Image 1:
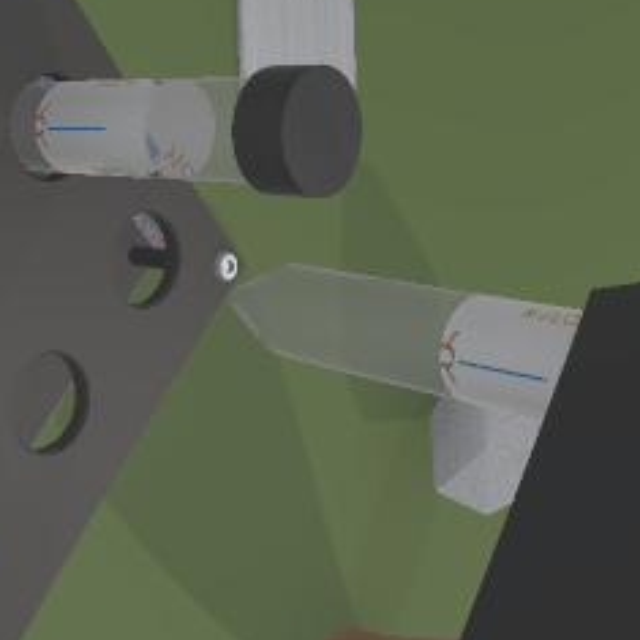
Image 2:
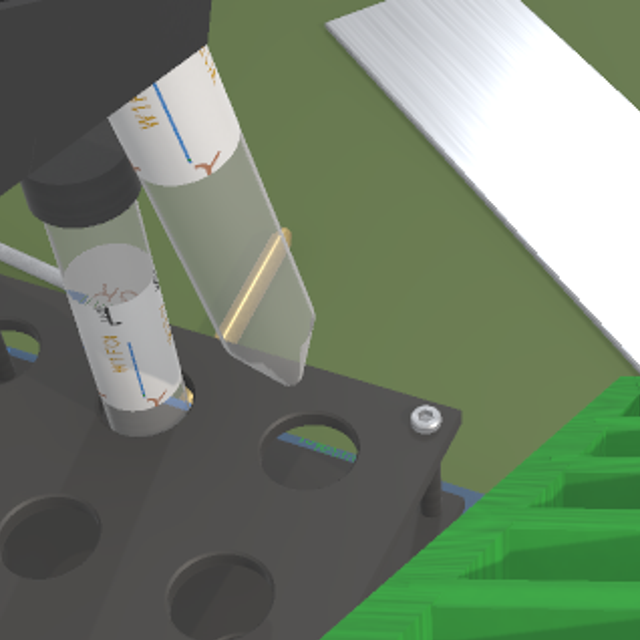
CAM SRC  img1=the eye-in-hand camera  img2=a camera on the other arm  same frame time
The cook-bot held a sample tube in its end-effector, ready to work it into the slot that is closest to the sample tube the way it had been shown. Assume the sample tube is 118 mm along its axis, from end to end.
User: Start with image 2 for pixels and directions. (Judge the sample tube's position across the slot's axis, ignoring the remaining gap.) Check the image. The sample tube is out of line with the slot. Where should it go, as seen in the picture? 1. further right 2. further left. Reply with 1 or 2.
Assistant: 1
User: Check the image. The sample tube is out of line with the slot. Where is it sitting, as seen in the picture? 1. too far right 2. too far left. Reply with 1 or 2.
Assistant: 2
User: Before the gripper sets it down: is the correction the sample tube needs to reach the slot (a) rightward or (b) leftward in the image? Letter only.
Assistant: a
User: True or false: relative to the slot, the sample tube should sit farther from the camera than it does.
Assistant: True
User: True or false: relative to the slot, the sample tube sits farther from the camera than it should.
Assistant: False
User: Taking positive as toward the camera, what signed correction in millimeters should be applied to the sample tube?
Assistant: -5.2 mm
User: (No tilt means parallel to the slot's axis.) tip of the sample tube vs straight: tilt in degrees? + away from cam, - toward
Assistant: +3°
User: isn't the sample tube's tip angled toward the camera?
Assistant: no
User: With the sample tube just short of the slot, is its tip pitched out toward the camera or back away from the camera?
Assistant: Back away from the camera
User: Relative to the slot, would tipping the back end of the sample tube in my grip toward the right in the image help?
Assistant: Yes
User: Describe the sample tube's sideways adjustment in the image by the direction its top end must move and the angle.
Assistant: Right, 10°
